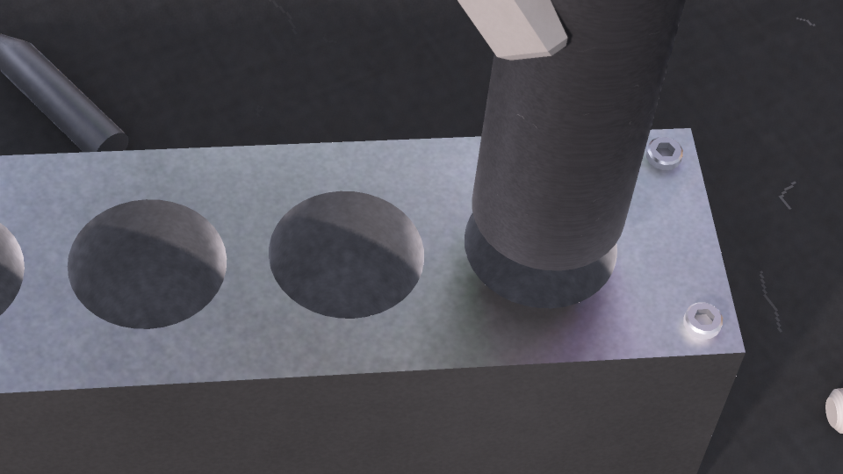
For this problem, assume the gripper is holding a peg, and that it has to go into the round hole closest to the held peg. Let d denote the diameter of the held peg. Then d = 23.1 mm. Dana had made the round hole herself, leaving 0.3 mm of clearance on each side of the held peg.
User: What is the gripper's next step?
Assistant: It's lined up and straight, so guide it straight in.
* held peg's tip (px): [548, 207]
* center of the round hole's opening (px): [540, 244]
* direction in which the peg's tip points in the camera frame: [-0.07, 0.58, 0.81]
